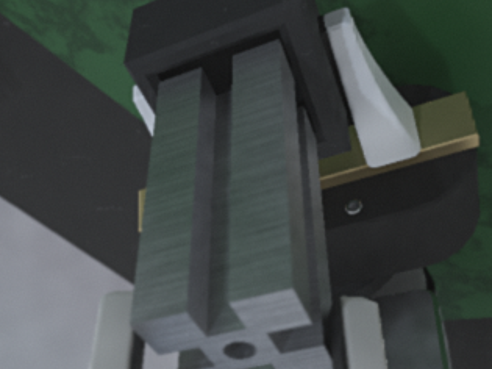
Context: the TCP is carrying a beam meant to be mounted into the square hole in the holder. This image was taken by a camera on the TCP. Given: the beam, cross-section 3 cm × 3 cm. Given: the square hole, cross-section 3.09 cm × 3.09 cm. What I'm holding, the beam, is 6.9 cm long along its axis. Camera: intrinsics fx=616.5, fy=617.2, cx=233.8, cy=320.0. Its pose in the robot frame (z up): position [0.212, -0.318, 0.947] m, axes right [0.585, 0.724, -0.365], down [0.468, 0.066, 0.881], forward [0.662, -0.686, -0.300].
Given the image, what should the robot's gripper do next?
It's lined up and straight, so push it straight in.
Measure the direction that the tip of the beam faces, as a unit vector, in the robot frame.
[-0.02, -0.43, -0.90]
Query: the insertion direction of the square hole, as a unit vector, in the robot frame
[-0.02, -0.43, -0.90]
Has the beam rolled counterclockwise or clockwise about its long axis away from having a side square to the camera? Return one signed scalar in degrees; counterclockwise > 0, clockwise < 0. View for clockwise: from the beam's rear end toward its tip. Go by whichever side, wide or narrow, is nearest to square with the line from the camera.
22
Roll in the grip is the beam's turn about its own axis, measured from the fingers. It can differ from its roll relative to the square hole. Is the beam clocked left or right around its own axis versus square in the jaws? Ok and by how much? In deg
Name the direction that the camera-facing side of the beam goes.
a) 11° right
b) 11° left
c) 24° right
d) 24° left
d
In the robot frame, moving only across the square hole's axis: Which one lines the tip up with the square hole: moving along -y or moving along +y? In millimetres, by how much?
0.2 mm -y
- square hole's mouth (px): (240,109)
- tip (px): (240,112)
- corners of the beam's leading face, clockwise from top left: (159,82), (279,38), (315,139), (210,171)
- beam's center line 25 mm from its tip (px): (240,183)
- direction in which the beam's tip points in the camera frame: [0.01, -0.83, 0.56]
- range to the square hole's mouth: 16.3 cm
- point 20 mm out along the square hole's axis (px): (239,165)
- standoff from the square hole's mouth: 1.0 mm
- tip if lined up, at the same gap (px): (239,112)
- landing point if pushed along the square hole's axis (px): (240,109)
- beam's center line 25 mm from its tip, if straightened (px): (240,183)
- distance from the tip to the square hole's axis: 0.3 mm
